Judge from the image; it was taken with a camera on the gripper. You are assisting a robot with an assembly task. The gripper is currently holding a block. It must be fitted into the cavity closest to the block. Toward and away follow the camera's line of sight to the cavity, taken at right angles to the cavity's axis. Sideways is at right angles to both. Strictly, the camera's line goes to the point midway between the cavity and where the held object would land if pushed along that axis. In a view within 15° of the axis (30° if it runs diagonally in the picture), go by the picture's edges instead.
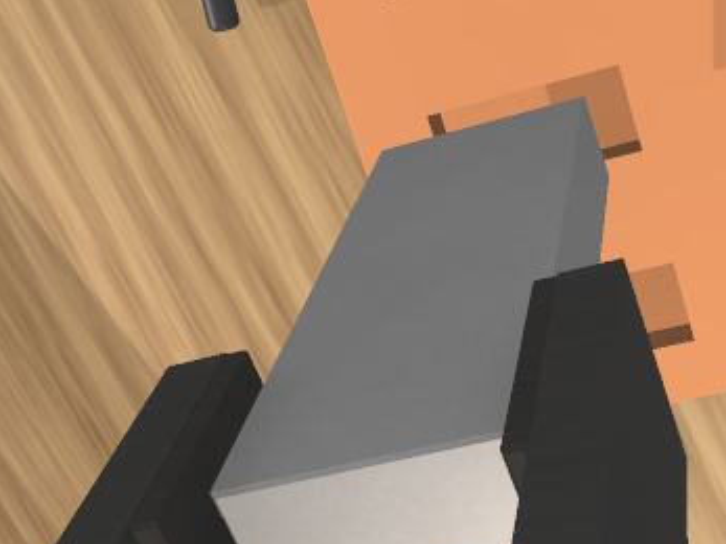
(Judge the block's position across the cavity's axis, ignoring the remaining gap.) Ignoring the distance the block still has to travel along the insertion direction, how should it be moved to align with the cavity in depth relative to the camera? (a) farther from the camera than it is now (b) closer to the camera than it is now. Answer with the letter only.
a

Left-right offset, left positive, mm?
3 mm

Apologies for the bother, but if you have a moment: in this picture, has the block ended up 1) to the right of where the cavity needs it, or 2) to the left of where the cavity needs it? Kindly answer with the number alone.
2

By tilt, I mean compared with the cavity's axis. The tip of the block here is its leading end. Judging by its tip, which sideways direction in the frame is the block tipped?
Left

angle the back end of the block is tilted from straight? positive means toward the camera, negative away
-4.9°
